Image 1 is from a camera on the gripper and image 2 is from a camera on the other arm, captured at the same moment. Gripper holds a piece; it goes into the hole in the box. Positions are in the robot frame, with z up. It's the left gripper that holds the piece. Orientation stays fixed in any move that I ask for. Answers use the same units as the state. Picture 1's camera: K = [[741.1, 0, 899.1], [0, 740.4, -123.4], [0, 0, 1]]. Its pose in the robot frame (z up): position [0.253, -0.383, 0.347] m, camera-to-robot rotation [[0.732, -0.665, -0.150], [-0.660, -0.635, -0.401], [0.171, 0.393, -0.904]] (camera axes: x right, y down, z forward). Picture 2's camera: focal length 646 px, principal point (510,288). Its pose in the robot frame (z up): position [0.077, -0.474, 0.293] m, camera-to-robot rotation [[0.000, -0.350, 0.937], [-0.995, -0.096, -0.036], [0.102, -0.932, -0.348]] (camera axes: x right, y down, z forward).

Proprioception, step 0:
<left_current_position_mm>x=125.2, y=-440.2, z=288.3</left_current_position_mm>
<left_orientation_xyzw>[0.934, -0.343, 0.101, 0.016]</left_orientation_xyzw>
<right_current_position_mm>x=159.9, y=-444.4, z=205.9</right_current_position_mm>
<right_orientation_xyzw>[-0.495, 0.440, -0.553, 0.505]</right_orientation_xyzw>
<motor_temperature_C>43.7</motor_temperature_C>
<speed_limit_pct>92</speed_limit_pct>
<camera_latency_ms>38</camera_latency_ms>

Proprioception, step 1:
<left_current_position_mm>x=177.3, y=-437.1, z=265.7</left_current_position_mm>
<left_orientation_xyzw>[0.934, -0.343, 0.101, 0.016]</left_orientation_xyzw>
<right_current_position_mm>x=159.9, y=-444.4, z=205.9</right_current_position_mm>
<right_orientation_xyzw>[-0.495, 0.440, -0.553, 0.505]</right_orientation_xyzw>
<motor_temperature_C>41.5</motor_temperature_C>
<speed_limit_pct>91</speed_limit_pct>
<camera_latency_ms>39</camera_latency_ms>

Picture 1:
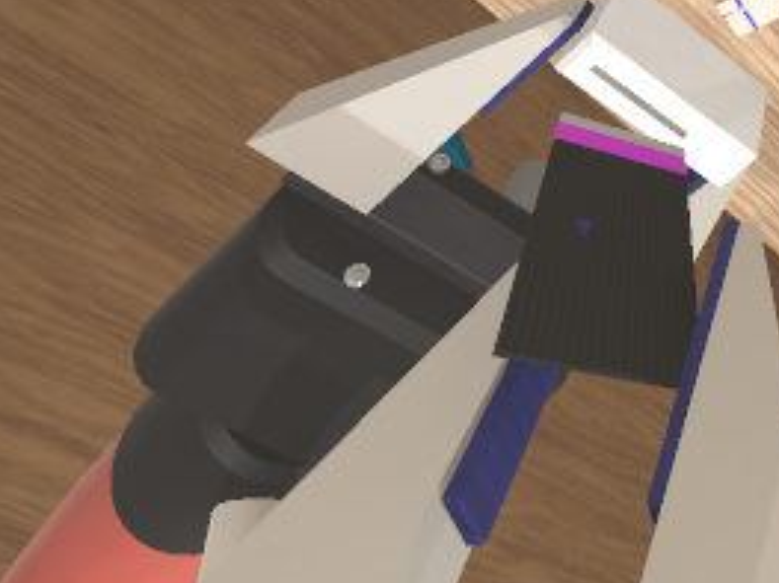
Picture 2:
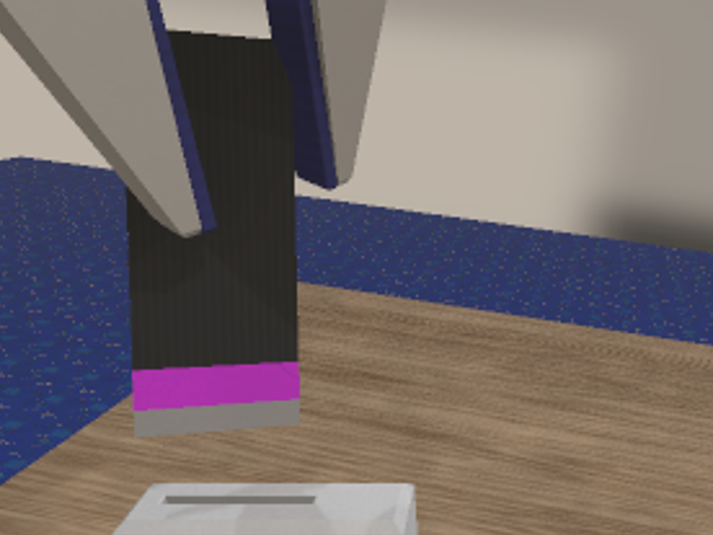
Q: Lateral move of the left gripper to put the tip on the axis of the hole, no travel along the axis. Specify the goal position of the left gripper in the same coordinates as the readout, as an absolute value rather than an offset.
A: x=175.5, y=-438.6, z=265.8
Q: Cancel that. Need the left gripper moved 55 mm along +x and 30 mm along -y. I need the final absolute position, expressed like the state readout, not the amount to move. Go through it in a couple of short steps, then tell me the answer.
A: Now at x=177.3, y=-437.1, z=265.7
Move by x=55.0, y=-30.0, z=0.0
x: 177.3 + 55.0 = 232.3
y: -437.1 - 30.0 = -467.1
z: 265.7 + 0.0 = 265.7
=> x=232.3, y=-467.1, z=265.7
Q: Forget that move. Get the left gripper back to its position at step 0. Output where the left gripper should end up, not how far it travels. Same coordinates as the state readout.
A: x=125.2, y=-440.2, z=288.3
